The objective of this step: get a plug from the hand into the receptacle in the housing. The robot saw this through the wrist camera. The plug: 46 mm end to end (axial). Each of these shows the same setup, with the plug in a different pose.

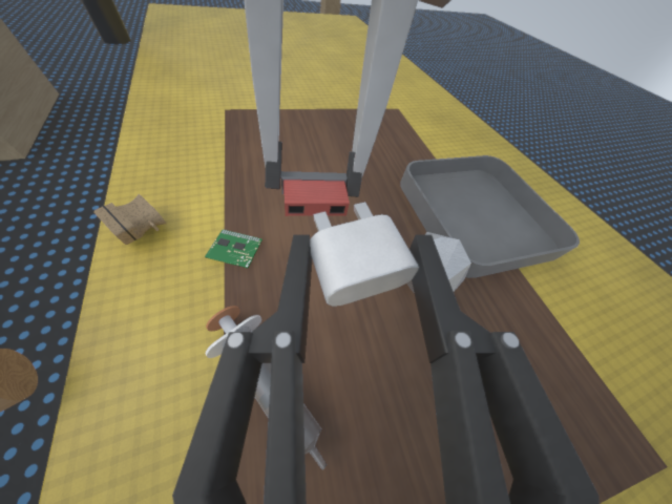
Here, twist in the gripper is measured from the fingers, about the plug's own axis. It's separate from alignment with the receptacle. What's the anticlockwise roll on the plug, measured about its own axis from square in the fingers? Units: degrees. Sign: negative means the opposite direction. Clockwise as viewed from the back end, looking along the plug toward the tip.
-1
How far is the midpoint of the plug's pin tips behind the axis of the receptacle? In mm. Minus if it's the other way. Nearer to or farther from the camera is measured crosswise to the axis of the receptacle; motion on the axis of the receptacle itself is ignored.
-0.4
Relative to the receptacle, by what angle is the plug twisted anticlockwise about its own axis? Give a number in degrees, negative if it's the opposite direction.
8
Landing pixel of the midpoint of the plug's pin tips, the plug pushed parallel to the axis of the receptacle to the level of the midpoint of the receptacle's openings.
x=338, y=205
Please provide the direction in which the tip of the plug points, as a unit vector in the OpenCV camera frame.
[-0.31, -0.81, 0.50]

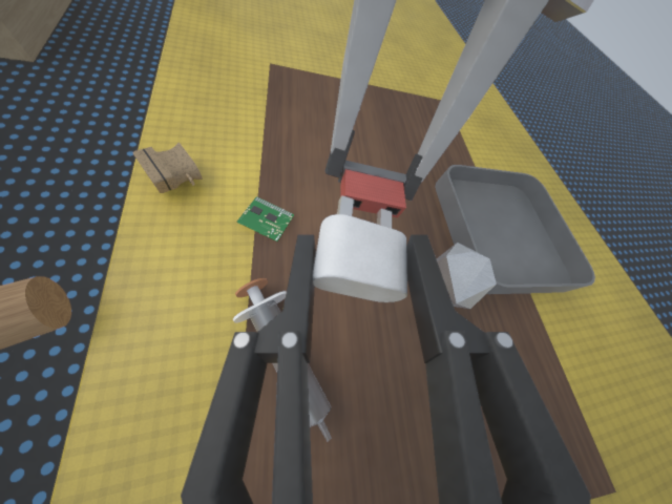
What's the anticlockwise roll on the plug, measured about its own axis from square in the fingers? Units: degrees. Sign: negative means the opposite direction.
-20
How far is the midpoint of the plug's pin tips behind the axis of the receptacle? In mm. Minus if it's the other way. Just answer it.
-3.7
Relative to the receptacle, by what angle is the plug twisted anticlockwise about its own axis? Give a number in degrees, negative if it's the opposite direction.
-5
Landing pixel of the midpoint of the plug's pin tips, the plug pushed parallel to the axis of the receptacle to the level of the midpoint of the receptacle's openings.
x=365, y=203
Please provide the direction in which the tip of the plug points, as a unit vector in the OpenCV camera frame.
[0.11, -0.89, 0.44]

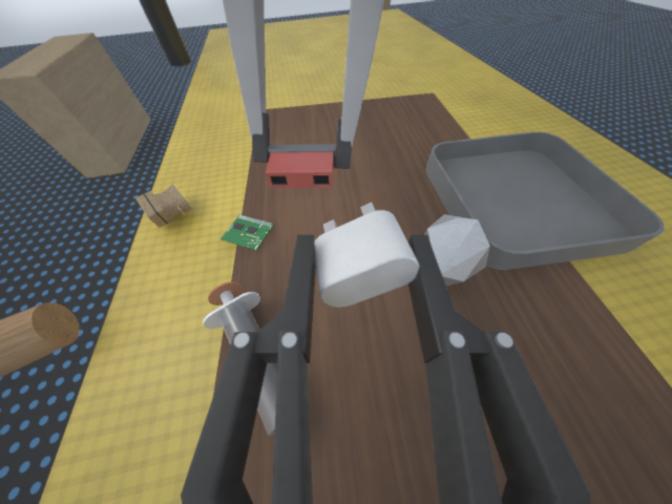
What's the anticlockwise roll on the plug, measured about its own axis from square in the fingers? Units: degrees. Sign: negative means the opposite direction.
24
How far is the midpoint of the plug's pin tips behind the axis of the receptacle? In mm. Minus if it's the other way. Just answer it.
12.8
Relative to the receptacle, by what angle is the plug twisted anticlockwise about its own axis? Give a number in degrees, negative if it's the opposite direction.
23
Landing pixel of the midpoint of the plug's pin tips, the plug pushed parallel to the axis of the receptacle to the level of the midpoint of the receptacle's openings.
x=347, y=201
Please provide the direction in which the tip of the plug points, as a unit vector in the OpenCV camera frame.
[-0.16, -0.73, 0.67]

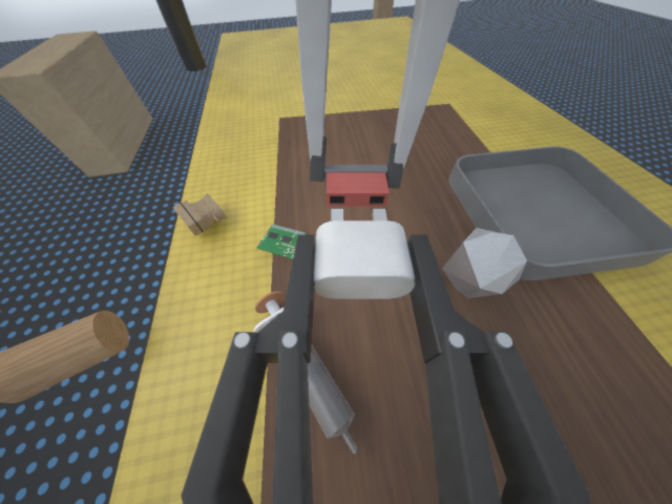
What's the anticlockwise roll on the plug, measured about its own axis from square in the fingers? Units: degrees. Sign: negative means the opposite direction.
0
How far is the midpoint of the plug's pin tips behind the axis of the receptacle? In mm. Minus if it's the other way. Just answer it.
0.0
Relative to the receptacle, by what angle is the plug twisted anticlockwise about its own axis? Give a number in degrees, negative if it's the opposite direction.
0
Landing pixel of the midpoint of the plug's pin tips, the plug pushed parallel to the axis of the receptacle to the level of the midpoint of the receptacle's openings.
x=357, y=200
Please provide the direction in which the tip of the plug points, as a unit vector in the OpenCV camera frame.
[0.00, -0.81, 0.58]

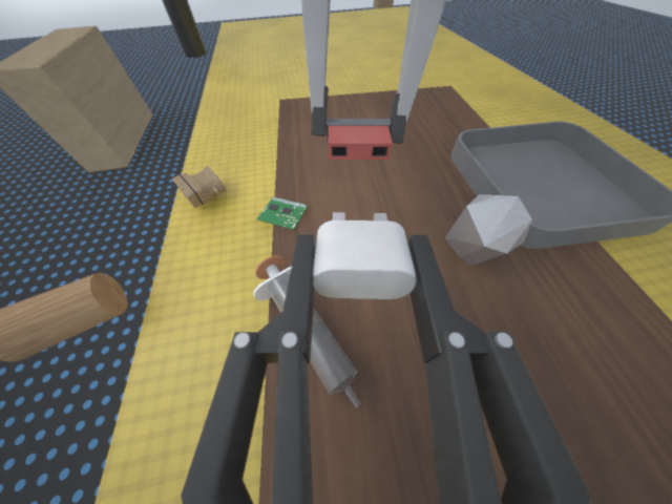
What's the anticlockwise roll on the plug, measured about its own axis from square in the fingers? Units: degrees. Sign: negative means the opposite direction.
0
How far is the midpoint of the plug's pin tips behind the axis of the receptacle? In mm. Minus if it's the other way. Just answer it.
19.8
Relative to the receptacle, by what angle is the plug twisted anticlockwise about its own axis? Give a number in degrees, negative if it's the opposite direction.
0
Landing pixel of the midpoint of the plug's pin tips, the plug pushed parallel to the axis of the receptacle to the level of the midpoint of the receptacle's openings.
x=356, y=182
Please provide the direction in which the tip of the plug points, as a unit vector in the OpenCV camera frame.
[0.02, -0.74, 0.68]

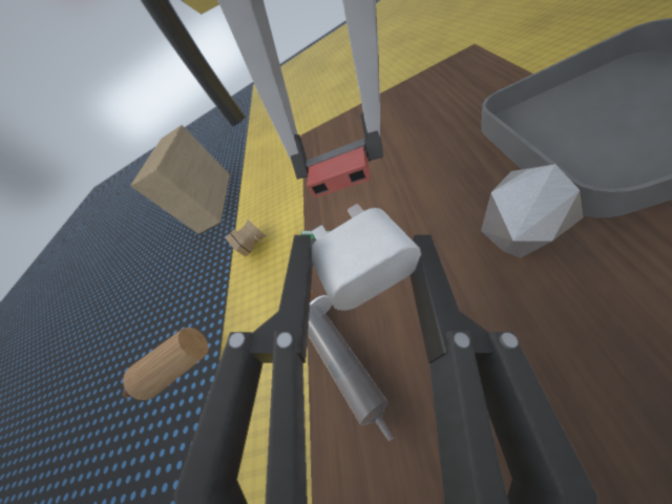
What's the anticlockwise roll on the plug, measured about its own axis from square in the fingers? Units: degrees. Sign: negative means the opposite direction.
22
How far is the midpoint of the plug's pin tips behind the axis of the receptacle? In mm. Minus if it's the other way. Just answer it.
10.4
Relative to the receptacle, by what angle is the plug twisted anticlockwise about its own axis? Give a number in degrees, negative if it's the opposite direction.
-2
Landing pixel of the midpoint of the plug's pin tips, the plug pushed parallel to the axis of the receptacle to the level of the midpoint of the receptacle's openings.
x=335, y=197
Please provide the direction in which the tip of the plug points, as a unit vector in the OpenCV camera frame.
[-0.38, -0.64, 0.66]

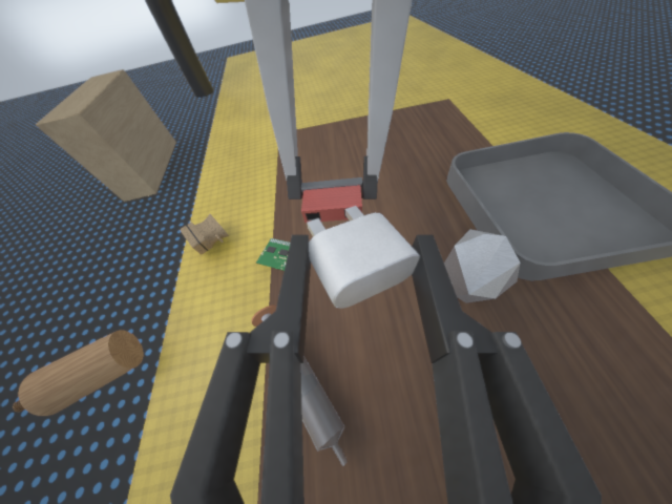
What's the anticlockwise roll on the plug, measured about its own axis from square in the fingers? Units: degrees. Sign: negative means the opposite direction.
1
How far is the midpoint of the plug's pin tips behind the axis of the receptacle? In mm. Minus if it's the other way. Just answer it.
-5.5
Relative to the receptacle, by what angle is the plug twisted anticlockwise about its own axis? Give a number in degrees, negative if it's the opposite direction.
-6
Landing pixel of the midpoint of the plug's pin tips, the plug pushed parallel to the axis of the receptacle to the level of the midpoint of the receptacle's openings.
x=331, y=207
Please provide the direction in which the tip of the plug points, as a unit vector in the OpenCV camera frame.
[-0.44, -0.70, 0.56]

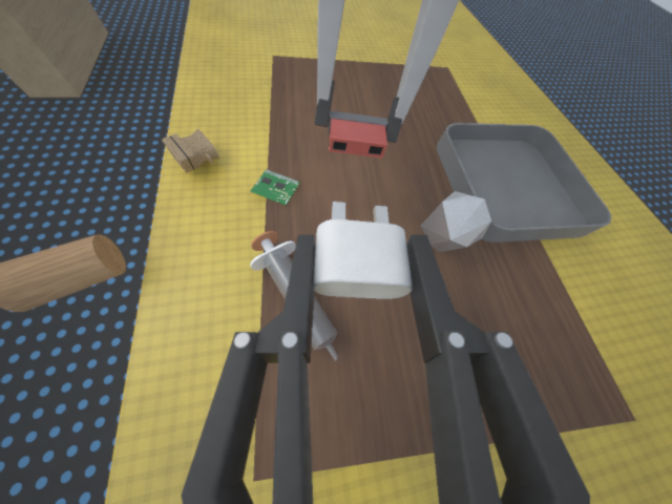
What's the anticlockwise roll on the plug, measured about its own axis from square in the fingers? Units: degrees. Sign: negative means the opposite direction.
-7
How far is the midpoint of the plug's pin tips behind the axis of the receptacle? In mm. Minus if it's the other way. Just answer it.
0.1
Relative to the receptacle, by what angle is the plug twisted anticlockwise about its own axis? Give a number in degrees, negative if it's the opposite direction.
0
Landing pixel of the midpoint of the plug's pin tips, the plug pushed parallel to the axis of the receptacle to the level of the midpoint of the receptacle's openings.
x=357, y=148
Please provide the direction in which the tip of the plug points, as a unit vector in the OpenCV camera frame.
[0.02, -0.89, 0.46]
